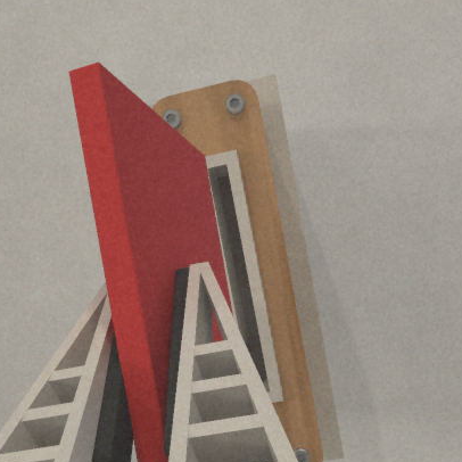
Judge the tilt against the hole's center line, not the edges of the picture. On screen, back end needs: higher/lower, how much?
Lower, 5.0°
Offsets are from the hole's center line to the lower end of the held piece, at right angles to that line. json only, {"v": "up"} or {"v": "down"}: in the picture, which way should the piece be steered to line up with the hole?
{"v": "up"}
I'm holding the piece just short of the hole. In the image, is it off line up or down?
down
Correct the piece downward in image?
No
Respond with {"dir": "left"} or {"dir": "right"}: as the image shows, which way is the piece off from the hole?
{"dir": "left"}
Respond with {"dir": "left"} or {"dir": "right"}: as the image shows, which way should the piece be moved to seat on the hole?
{"dir": "right"}
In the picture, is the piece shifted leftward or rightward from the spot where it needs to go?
It's shifted leftward.
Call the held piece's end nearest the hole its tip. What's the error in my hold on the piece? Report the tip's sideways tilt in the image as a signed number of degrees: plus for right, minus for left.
7.6°
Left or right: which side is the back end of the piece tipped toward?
Left
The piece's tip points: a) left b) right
b
